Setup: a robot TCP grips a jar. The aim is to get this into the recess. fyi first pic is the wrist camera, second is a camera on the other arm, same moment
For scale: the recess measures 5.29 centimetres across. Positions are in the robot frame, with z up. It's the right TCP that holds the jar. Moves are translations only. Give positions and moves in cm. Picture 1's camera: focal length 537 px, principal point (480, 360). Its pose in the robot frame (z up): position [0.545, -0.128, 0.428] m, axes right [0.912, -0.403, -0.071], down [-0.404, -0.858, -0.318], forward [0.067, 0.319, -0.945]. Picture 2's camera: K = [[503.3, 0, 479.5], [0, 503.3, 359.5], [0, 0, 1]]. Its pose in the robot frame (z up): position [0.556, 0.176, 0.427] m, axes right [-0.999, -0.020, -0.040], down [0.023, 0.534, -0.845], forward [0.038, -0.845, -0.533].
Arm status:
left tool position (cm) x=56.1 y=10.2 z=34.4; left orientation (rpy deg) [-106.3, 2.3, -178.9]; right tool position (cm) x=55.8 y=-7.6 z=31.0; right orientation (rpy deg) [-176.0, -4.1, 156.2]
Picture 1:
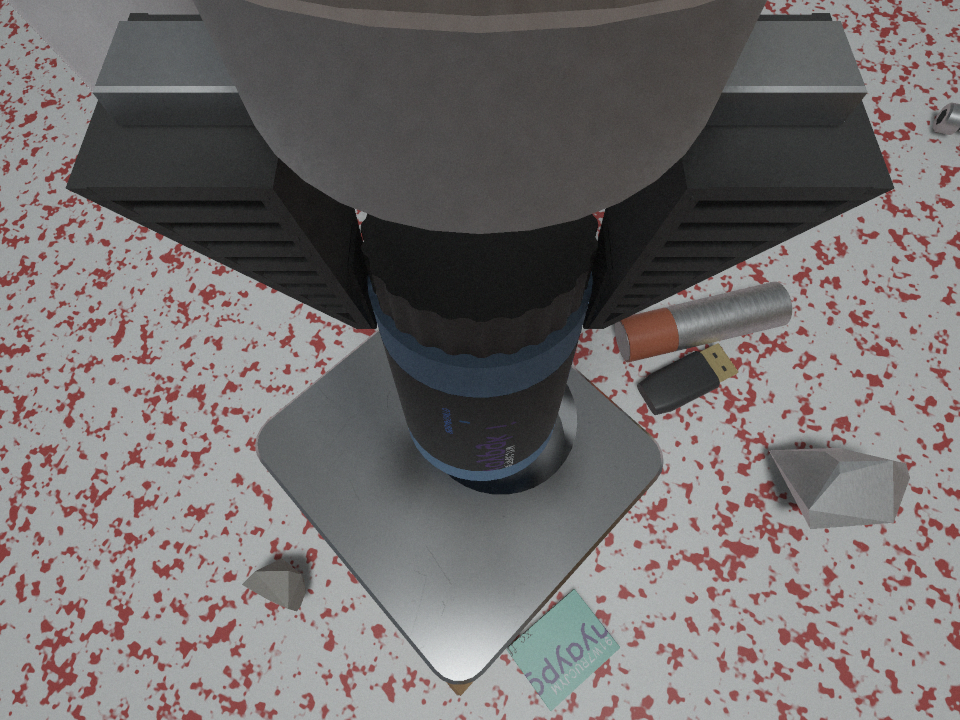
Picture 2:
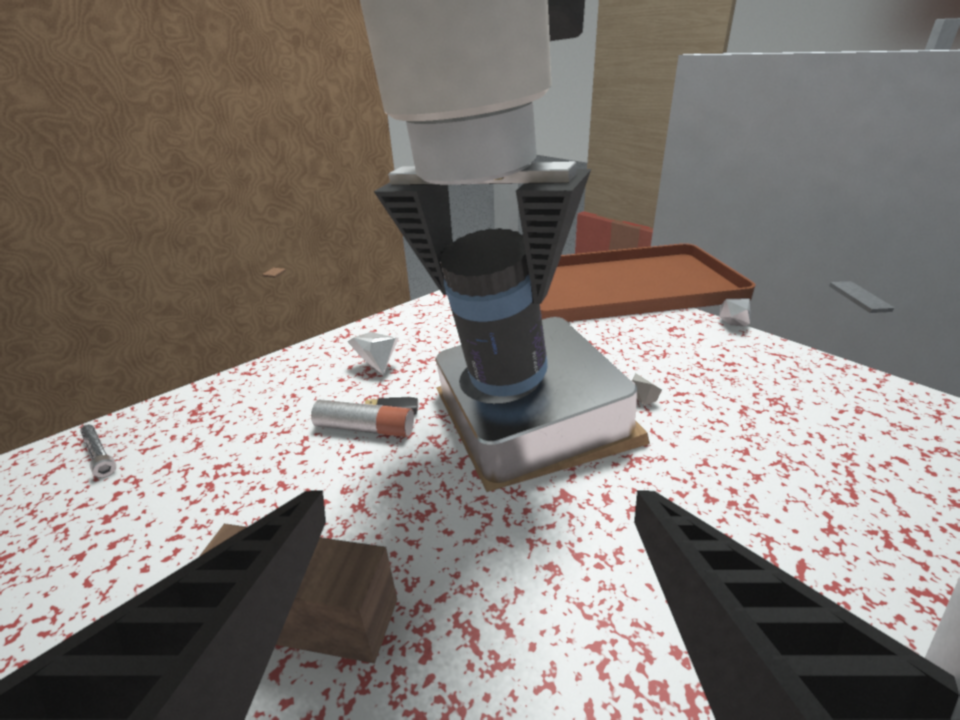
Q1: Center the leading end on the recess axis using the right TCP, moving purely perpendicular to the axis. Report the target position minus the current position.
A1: x=0.6 y=-0.2 z=0.0
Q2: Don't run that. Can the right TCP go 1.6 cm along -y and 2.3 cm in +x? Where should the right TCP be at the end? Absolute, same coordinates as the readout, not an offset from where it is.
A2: x=58.1 y=-9.2 z=31.0
